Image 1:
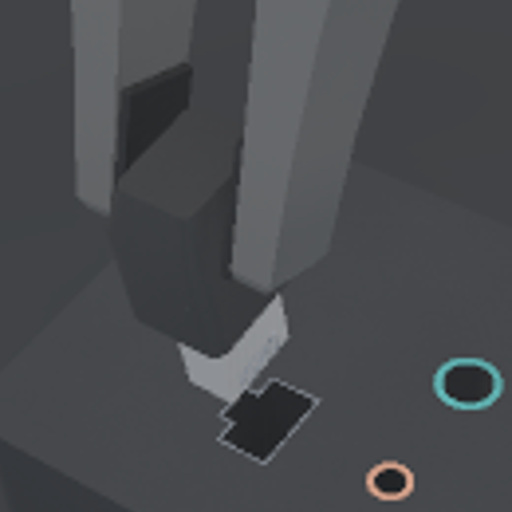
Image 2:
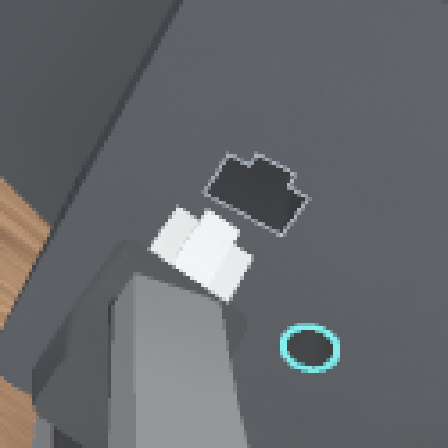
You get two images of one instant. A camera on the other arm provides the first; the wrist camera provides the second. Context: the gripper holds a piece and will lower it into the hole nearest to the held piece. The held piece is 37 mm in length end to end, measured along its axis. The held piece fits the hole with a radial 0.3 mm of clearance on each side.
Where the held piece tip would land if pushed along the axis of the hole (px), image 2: (227, 179)
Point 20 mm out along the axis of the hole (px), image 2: (229, 281)
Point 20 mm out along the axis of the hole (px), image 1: (259, 316)
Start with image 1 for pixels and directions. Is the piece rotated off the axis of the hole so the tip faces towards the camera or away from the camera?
Away
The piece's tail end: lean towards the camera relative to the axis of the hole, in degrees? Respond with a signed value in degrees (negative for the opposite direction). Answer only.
6.1
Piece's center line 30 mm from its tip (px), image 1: (199, 201)
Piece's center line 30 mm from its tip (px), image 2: (120, 382)
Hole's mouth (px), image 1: (268, 420)
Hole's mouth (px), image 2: (255, 195)
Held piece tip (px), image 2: (204, 247)
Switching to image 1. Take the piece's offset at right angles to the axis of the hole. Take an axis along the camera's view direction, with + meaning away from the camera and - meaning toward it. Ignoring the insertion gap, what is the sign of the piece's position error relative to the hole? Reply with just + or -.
-
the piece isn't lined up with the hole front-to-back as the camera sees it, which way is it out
forward, toward the camera
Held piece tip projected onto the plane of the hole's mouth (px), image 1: (249, 442)
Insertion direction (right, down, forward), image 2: [0.25, -0.64, 0.73]
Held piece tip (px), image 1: (240, 360)
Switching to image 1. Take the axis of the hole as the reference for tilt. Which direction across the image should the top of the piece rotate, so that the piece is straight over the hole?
Right
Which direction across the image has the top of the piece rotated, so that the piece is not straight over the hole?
Left
